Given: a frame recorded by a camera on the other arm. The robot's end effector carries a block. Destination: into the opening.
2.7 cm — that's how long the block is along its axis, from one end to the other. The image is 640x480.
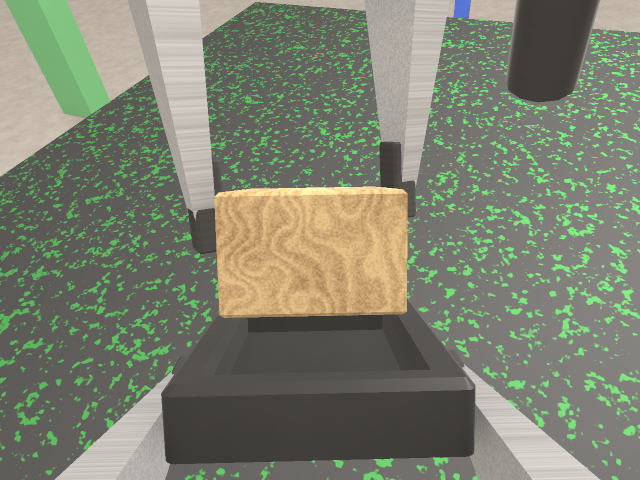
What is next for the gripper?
It's lined up and straight, so slide it straight in.
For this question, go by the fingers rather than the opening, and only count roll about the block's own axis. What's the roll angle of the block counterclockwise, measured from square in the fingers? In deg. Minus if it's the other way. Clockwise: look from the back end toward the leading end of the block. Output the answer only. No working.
-25
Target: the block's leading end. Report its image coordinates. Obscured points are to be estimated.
[313, 290]
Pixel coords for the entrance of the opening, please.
[314, 328]
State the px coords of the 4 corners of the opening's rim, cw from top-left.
[247, 303], [382, 300], [419, 366], [210, 371]
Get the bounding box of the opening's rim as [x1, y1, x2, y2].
[210, 300, 419, 371]
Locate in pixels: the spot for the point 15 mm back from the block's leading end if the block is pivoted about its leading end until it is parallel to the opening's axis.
[312, 234]
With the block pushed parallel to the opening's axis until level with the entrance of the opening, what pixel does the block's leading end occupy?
[314, 328]
